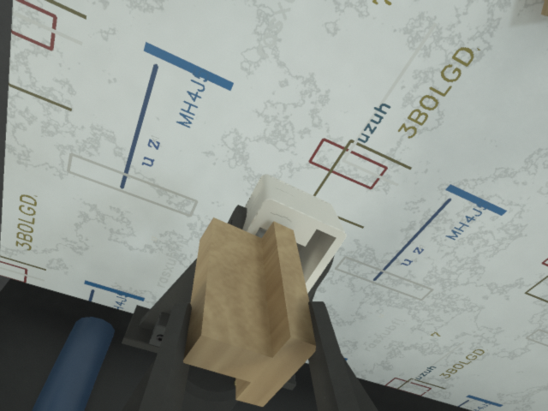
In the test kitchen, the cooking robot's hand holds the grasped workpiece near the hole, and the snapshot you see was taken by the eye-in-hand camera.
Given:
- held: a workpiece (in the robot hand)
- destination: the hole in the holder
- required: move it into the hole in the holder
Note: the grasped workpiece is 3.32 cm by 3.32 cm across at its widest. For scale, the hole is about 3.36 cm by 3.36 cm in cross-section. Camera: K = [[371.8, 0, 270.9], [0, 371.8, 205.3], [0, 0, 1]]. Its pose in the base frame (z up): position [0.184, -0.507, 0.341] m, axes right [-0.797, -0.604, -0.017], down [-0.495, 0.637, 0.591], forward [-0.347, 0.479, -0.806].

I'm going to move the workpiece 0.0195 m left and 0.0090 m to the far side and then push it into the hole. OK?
No. That move goes the wrong way. Tilt the workpiece's rear end 6 deg to the near side, pivoting on its tip. Roll it 3 deg counterclockwise, as seen from its rear end. Move the workpiece 0.0195 m right and 0.0090 m to the far side. Then slide it straight in.

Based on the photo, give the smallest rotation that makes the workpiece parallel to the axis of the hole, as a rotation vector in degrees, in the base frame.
[4, 4, 1]

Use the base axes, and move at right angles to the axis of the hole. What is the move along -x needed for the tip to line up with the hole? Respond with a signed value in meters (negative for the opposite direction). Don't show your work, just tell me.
0.0207

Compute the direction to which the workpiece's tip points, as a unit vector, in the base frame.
[0.02, 0.13, -0.99]

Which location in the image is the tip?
[241, 243]

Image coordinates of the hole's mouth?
[286, 252]

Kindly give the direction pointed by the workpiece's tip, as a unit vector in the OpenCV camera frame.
[-0.08, -0.52, 0.85]

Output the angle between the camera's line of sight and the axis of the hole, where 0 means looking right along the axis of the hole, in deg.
33

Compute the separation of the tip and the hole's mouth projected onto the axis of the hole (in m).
0.0032

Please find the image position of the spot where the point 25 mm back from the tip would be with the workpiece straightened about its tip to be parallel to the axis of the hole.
[240, 278]

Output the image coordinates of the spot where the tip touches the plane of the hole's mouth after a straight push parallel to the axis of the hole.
[241, 239]

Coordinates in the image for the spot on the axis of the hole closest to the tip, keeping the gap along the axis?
[286, 256]
